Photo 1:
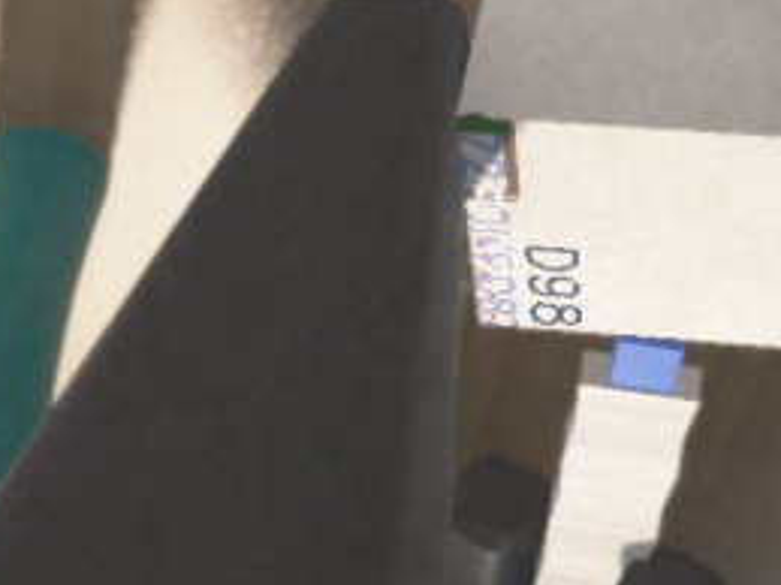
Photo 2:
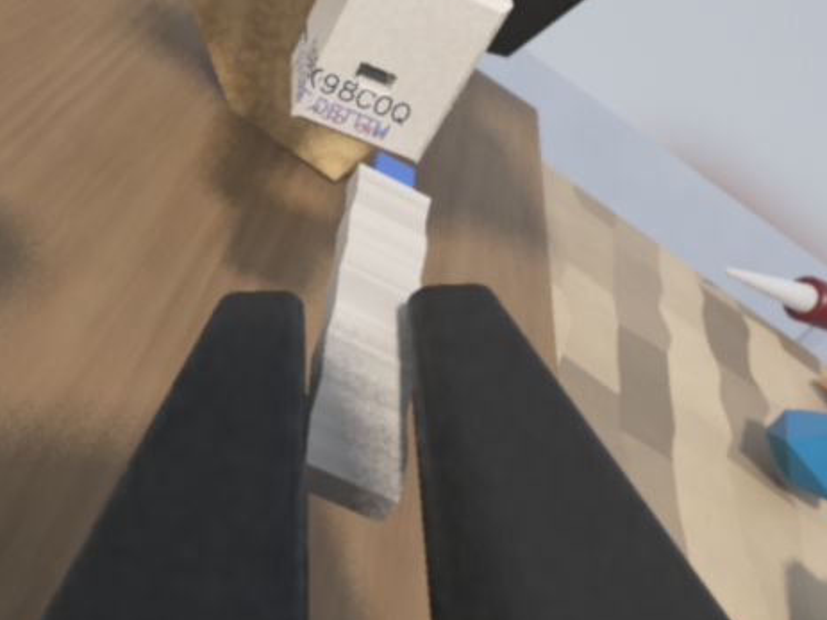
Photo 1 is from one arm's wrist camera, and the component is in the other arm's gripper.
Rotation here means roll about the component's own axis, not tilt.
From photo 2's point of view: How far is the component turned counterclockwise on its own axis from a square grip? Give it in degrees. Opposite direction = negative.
-28
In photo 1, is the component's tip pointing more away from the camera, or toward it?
Toward
